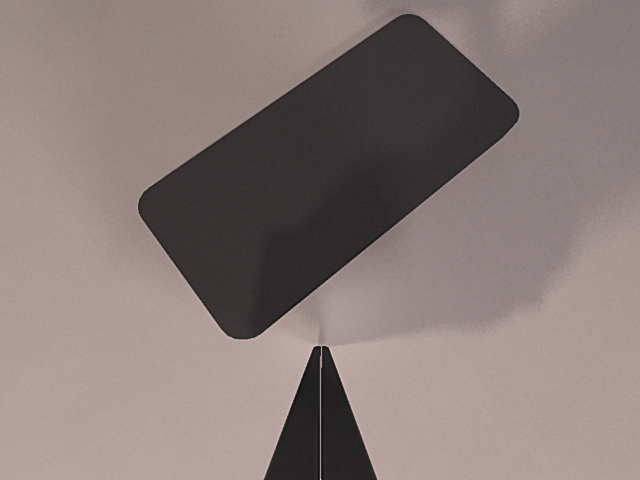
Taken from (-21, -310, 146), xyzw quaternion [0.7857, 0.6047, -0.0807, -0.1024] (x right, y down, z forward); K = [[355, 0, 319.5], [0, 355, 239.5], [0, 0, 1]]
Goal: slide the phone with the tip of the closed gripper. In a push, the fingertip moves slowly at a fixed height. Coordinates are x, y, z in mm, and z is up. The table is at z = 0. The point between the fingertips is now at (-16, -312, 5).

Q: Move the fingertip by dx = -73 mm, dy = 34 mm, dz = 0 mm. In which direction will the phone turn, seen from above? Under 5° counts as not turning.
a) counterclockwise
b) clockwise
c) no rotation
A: c

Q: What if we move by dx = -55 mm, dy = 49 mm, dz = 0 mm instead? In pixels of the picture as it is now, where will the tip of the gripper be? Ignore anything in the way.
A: (399, 190)
